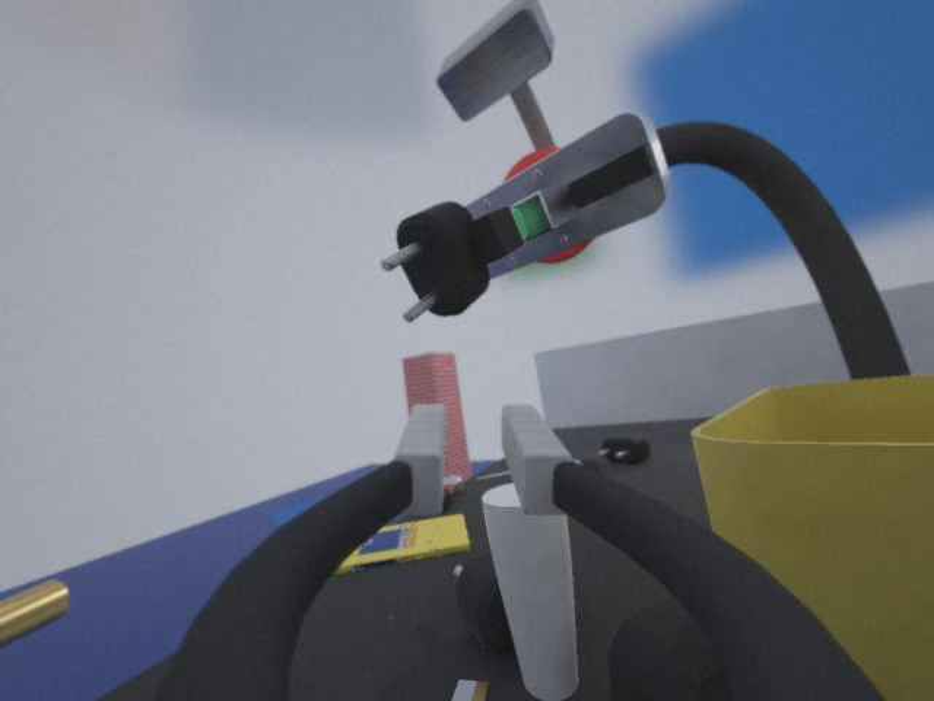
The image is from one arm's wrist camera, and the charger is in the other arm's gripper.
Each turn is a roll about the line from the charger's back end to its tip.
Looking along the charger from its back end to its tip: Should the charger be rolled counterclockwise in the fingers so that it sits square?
No

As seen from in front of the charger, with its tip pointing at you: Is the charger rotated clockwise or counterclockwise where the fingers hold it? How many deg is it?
Clockwise, 11.9°

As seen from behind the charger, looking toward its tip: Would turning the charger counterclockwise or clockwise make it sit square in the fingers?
Clockwise

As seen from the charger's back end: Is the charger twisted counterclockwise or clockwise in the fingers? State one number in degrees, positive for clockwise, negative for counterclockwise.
-11.9
